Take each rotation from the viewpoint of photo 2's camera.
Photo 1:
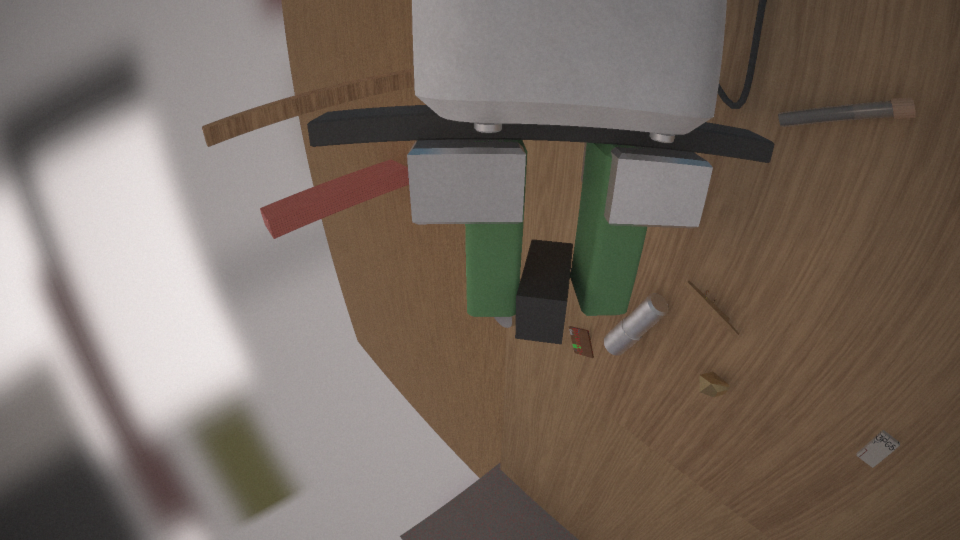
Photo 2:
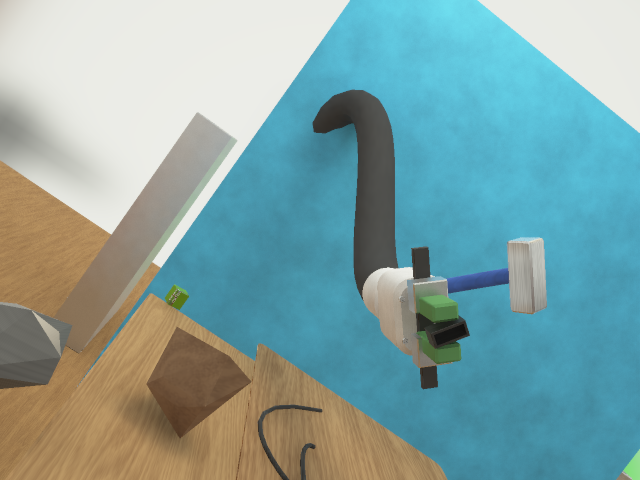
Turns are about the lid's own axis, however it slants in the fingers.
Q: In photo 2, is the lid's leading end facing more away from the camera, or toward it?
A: toward
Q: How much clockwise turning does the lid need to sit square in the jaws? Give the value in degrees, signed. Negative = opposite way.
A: 14.2
